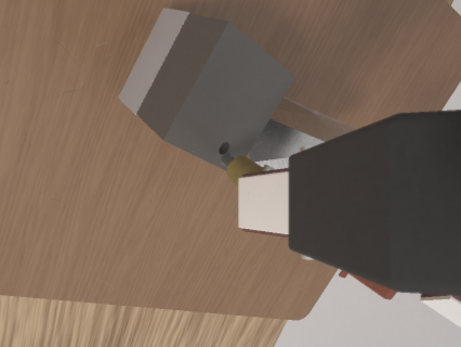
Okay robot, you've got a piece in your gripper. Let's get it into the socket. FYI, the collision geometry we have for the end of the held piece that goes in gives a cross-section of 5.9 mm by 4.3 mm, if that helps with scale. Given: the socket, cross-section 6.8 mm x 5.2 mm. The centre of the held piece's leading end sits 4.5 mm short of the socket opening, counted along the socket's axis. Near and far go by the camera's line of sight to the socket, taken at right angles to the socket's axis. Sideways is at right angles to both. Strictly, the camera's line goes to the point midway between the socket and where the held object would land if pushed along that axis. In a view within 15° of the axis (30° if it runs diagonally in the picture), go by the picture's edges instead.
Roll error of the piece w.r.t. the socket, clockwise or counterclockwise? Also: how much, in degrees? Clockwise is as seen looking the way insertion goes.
3° counterclockwise

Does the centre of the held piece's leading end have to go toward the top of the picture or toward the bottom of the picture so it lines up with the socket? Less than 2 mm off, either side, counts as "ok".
Up

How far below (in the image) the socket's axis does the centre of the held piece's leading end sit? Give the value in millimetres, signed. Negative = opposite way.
3.5
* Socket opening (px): (224, 148)
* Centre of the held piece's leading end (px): (225, 158)
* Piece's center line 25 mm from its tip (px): (253, 180)
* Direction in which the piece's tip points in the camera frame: [-0.42, -0.48, 0.77]
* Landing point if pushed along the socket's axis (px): (220, 154)
